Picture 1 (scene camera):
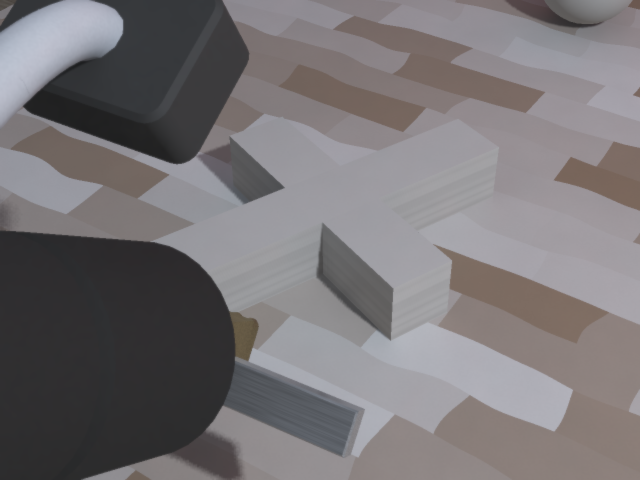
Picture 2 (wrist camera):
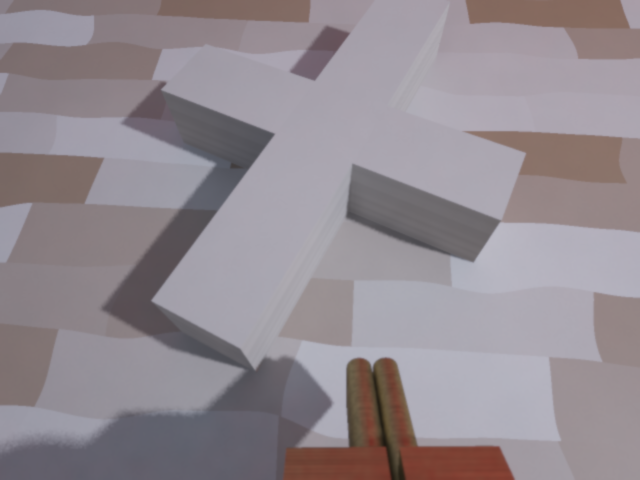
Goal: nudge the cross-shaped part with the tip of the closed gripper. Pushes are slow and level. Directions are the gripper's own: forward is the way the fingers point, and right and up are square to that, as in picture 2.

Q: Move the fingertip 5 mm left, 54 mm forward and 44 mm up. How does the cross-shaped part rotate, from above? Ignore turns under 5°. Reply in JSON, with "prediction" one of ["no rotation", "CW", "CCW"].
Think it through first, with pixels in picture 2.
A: The push goes from (371, 385) to (340, 156).
In picture 2, it goes mostly up.
The center of mass is at (332, 147). Projected to the push's height, it's at (332, 131).
The push's line passes through the center of mass.
Pushing up, through the center of mass, slides it with almost no turn.
Answer: {"prediction": "no rotation"}
